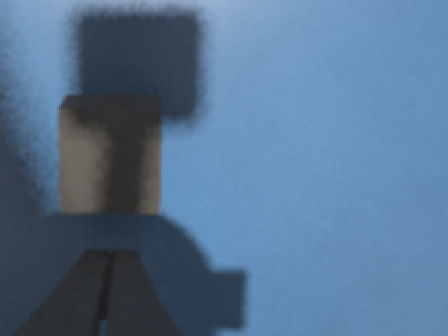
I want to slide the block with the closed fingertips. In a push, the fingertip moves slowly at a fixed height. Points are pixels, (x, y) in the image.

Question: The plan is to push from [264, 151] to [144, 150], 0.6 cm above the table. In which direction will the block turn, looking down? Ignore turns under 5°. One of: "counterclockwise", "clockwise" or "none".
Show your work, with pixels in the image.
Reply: In the image, it goes mostly left.
The center of mass is at [111, 152].
The push's line passes through the center of mass.
Pushing left, through the center of mass, slides it with almost no turn.
Answer: none
